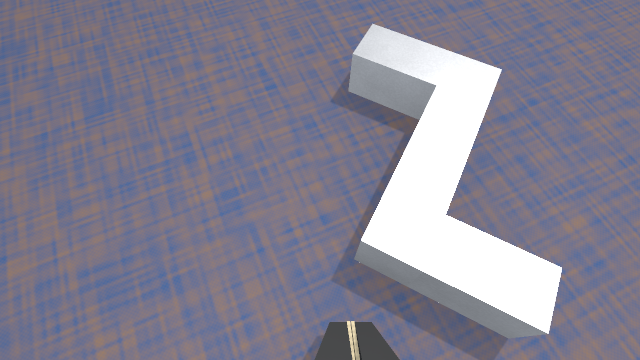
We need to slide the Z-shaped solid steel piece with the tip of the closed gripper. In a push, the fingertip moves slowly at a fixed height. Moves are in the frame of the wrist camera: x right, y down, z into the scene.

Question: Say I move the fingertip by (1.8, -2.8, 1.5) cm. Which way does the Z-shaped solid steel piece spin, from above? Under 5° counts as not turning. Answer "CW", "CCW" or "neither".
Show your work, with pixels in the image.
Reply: The push goes from (350, 328) to (399, 230).
In the image, it goes mostly up.
The center of mass is at (431, 159). Projected to the push's height, it's at (428, 164).
The push's line passes through the center of mass.
Pushing up, through the center of mass, slides it with almost no turn.
Answer: neither

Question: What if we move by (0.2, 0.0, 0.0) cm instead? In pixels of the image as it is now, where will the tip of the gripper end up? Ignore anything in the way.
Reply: (356, 328)
